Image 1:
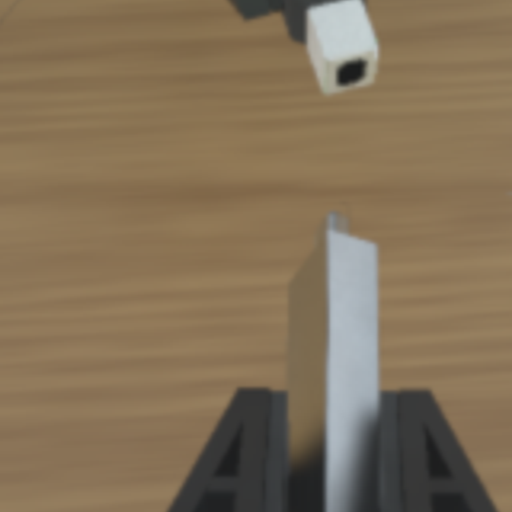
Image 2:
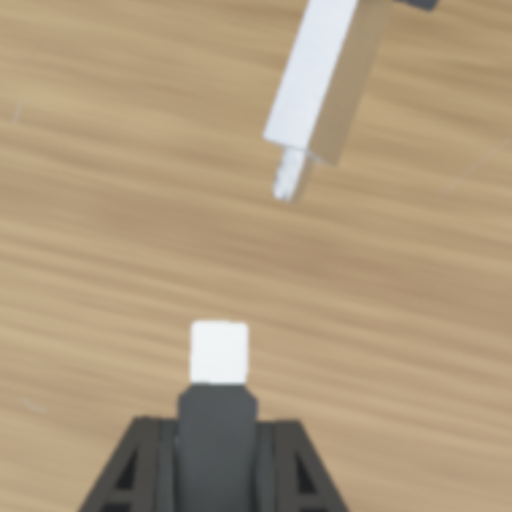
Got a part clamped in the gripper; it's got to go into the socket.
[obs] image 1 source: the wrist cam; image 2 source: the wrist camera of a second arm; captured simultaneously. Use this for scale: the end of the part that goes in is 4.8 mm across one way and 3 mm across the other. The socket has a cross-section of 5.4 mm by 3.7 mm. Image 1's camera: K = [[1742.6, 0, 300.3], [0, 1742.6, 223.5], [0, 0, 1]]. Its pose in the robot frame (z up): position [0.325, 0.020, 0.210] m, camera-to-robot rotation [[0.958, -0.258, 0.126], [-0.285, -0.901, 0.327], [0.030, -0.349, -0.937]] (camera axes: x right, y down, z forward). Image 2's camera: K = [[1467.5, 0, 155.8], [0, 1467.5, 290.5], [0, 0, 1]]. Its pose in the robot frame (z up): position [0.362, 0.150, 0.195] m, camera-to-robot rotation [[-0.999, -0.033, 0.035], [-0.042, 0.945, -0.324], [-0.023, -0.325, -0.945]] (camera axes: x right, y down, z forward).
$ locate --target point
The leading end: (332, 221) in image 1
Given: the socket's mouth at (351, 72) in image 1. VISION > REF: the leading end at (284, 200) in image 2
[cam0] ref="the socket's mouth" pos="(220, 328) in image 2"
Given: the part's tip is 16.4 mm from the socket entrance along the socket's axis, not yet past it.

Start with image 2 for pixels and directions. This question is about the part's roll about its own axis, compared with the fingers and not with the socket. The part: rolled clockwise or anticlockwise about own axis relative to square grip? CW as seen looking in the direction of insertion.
clockwise
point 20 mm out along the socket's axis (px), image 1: (406, 223)
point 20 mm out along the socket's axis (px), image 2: (225, 164)

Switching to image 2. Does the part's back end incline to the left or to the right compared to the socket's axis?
right

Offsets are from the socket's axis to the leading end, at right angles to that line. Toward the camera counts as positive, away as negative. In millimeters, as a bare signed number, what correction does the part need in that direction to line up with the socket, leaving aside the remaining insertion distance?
2.3

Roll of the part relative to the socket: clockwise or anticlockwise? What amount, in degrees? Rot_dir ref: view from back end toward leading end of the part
Hard to tell from this view: somewhere between 42 degrees clockwise and 10 degrees clockwise. I'd look again from closer, or from another side.

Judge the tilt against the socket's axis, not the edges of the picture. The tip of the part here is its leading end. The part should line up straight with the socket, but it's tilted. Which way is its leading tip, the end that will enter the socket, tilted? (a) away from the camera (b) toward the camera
a

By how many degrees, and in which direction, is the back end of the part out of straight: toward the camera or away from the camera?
13°, toward the camera
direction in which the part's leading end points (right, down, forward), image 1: [0.02, -0.77, 0.64]
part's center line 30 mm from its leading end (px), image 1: (331, 456)
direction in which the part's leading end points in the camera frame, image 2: [-0.33, 0.95, 0.03]
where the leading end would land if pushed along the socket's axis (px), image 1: (289, 98)
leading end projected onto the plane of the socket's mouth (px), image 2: (281, 333)
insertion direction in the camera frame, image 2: [-0.04, 0.98, -0.21]
